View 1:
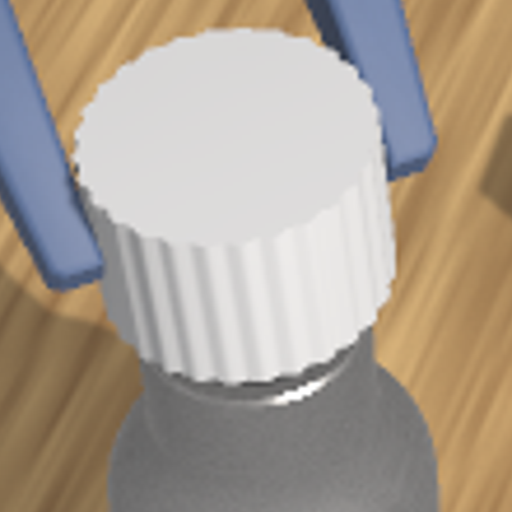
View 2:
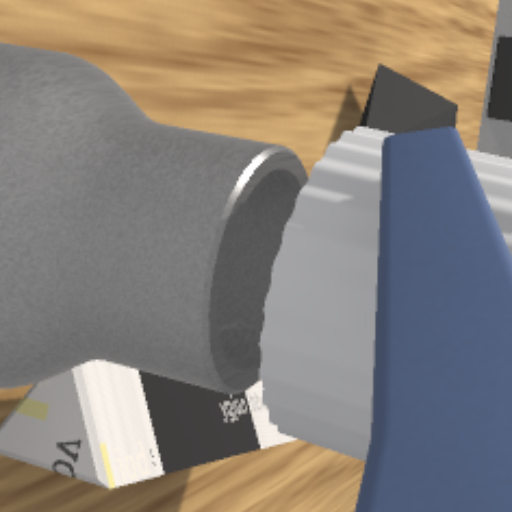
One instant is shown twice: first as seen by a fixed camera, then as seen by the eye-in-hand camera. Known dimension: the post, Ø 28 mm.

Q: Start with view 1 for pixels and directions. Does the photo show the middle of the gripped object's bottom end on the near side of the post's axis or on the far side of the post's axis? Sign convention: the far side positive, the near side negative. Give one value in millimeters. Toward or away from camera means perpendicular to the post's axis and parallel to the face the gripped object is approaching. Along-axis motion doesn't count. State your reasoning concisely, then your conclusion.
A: View 1: leading end at (248, 271), post at (251, 310)
View 2: leading end at (331, 279), post at (265, 269)
Let g be the gap along the axis, d the offset away from view 1's camera, and s the offset to the right in view 1
s ≈ 0.2 mm
In view 1 it looks 4.6 mm out along the axis: 0.65 g + 0.76 d = 4.6
In view 2 it looks 7.3 mm out along the axis: 0.92 g - 0.31 d - 0.23 s = 7.3
Solving: g = 7.8 mm, d = -0.6 mm
Answer: -0.6
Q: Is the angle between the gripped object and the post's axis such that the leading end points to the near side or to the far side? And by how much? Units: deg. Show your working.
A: If it were straight, the gripped object would be seen about 41° from end-on
It's seen about 43° from end-on
Its rear end leans 43 - 41 = 2° to the far side, so its leading end points to the near side
Answer: near side, 2°
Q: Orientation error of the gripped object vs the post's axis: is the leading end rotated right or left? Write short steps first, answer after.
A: Leading end at (248, 271)
20 mm back along its center line: (228, 150)
If it were straight, that would be at (234, 153)
The difference has a component of 5.7 px left
At about 9.0 px/mm, that's 5.7 / 9.0 = 0.6 mm
Its rear end leans asin(0.6 / 20) = 2° that way, so its leading end points right
Answer: right
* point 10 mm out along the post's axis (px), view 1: (245, 254)
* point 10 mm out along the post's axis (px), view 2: (348, 288)
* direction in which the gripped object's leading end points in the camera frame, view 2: [-0.90, -0.18, 0.39]
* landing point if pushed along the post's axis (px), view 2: (267, 265)
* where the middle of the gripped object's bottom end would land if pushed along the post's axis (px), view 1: (254, 314)
